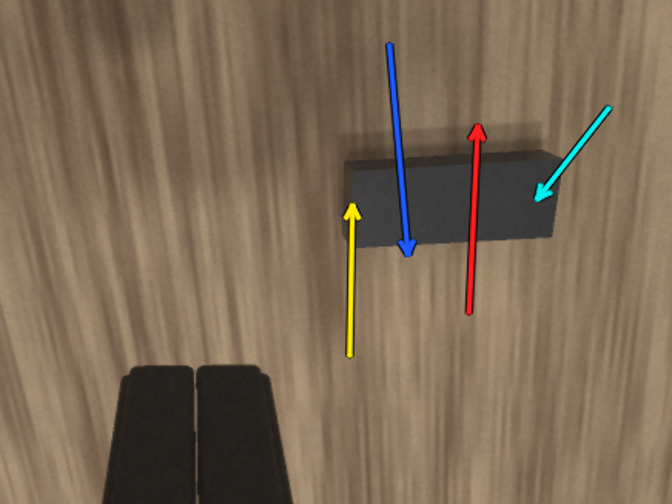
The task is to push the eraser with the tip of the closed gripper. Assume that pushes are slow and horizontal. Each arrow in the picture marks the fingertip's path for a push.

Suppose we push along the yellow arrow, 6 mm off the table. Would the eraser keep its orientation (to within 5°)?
No
